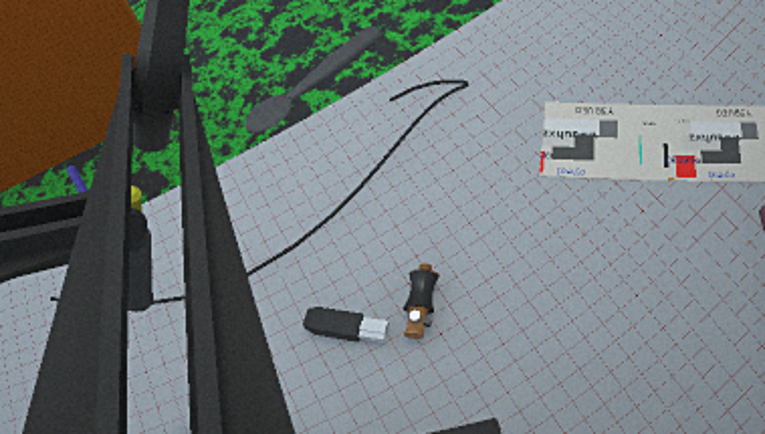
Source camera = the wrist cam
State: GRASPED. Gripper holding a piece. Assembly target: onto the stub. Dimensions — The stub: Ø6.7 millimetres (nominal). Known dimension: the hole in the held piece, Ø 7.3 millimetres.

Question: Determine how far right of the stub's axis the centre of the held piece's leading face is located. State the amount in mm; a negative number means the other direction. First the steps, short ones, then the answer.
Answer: Leading end at (150, 138), stub at (130, 191)
Gap along the axis ≈ 22.7 mm
Pushed straight on, it lands at (150, 185)
Its miss has a component of 19.9 px right
Scale that way ≈ 3.14 px/mm
Offset = 19.9 / 3.14 = 6.3 mm
Answer: 6.3
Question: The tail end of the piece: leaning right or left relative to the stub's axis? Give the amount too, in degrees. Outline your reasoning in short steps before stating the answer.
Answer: Leading end at (150, 138)
30 mm back along its center line: (159, 61)
If it were straight, that would be at (149, 61)
The difference has a component of 10.3 px right
At about 3.82 px/mm, that's 10.3 / 3.82 = 2.7 mm
Its tail end leans asin(2.7 / 30) = 5° that way, so its leading end points left
Answer: 5° right
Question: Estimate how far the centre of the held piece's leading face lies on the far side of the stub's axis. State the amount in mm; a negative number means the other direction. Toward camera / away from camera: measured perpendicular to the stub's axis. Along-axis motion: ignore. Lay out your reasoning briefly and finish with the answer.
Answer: Leading end at (150, 138), stub at (130, 191)
Gap along the axis ≈ 22.7 mm
Pushed straight on, it lands at (150, 185)
Its miss has a component of 4.8 px away from the camera
Scale that way ≈ 2.46 px/mm
Offset = 4.8 / 2.46 = 2.0 mm
Answer: 2.0
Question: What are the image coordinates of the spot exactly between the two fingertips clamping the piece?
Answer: (156, 68)
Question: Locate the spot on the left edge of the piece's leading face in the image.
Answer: (130, 138)
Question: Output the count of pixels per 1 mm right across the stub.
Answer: 3.2
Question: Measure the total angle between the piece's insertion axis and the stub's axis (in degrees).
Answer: 5
